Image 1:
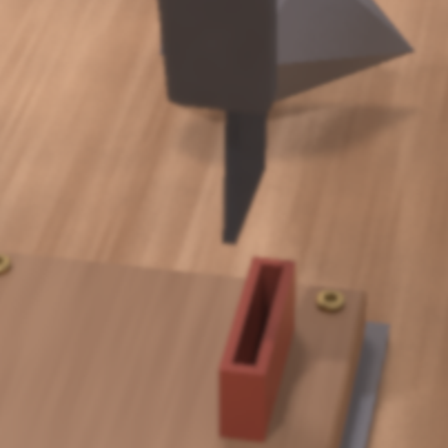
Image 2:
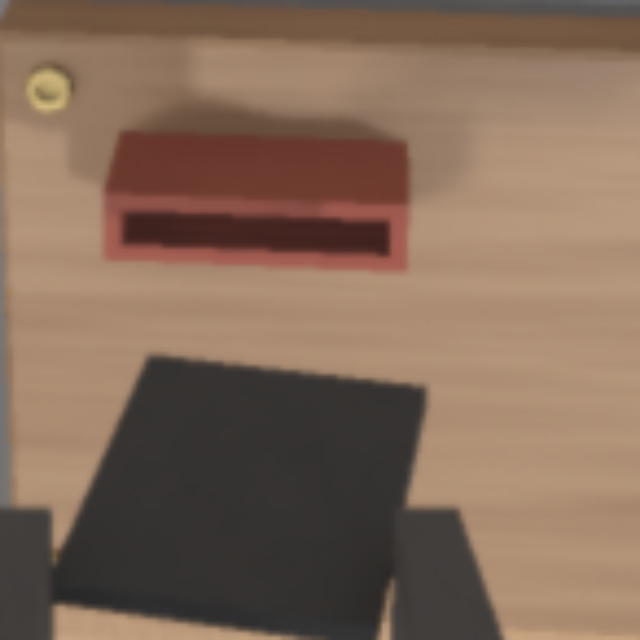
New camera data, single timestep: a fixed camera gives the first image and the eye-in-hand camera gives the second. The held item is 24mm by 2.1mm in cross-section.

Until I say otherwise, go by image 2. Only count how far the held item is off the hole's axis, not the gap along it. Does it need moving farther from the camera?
No.
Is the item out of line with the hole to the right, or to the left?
right
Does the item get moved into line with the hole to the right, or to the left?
left
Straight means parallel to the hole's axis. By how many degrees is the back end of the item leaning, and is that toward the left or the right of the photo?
7°, toward the left.
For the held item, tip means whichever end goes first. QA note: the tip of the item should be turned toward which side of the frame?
Left
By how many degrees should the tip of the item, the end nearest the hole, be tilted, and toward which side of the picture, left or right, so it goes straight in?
7° to the left
